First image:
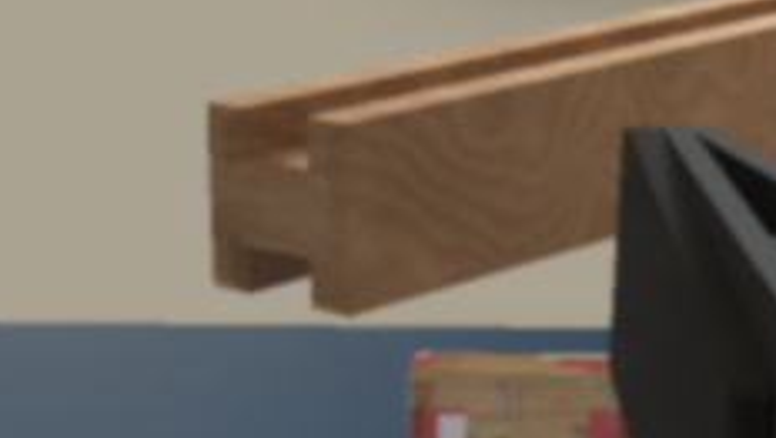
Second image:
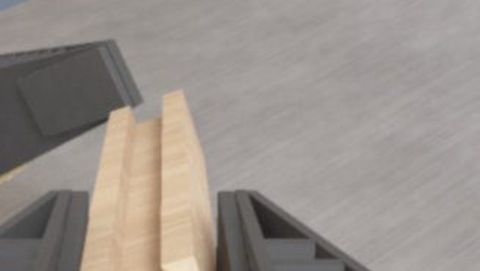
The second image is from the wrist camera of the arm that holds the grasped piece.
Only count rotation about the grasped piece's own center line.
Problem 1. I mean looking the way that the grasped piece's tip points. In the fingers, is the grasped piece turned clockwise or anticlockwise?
Anticlockwise
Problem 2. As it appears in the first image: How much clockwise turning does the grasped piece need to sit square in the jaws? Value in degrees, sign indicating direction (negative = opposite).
-18
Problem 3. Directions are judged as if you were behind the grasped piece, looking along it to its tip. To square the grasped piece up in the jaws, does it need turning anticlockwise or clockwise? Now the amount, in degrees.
18° clockwise
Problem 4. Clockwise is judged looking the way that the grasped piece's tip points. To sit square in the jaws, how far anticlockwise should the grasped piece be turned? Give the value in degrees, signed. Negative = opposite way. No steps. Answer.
-18
